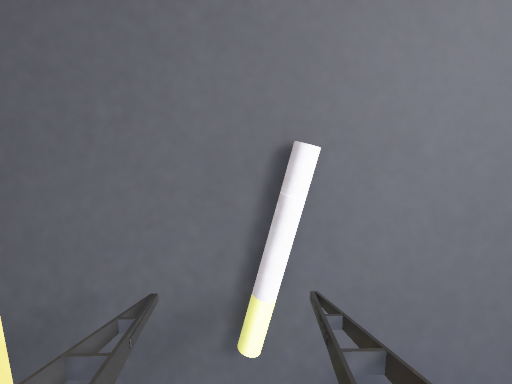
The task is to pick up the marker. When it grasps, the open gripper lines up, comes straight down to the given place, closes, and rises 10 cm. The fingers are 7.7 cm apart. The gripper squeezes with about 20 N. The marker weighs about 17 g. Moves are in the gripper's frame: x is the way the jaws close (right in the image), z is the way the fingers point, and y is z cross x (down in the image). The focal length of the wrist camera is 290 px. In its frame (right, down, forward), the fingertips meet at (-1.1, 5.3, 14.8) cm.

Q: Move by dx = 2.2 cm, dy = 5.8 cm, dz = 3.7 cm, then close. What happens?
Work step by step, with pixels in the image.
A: Open fingertips: (214, 346) and (329, 344)
Their height above the table: 0.8 cm
Way in: clear.
The fingers overlap it by 0.8 cm from their tips.
Width at the pads: 1.6 cm
Once gripped, the pads press on it head-on.
Weight: about 17 g
Center of mass: (276, 253), 6.8 cm horizontally from the middle of where it's gripped
The pads can hold that.
Answer: It's held firmly, and lifts cleanly.

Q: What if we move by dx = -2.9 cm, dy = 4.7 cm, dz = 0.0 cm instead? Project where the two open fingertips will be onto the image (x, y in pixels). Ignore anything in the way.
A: (109, 378) and (253, 375)

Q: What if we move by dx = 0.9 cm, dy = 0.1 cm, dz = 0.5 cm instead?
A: (179, 293) and (324, 291)
